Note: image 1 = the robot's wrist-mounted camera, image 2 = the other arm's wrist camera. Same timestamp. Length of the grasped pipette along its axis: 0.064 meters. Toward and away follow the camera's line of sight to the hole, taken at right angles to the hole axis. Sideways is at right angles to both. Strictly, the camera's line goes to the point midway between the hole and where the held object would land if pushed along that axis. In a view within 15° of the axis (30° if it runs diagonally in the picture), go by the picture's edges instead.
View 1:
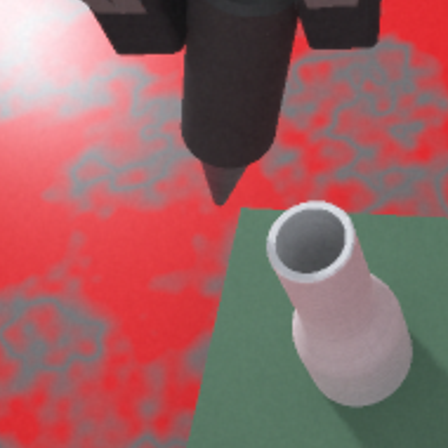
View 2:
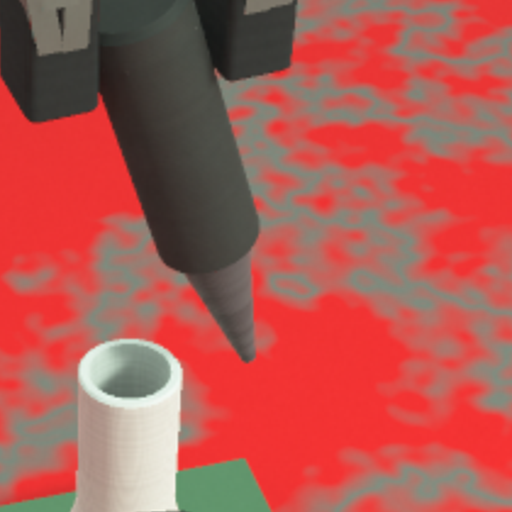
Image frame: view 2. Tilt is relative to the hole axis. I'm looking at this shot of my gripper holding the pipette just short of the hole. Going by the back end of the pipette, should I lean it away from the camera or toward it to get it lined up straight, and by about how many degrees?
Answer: Away from the camera, 7.6°
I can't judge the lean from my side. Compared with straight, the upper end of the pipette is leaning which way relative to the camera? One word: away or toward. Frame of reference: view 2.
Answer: toward
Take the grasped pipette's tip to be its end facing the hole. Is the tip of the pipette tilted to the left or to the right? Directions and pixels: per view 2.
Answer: The tip is tilted to the right.
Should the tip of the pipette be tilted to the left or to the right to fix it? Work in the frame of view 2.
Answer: The tip should be tilted to the left.
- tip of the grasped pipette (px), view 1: [219, 200]
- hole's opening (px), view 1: [310, 240]
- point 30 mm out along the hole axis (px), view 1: [271, 150]
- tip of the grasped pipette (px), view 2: [248, 357]
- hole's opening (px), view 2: [129, 370]
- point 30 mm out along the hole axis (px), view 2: [135, 199]
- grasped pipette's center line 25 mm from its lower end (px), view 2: [207, 233]
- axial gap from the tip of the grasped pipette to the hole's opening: 0.31 cm
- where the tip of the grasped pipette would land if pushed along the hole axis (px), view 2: [246, 373]
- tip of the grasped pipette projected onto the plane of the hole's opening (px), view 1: [224, 208]
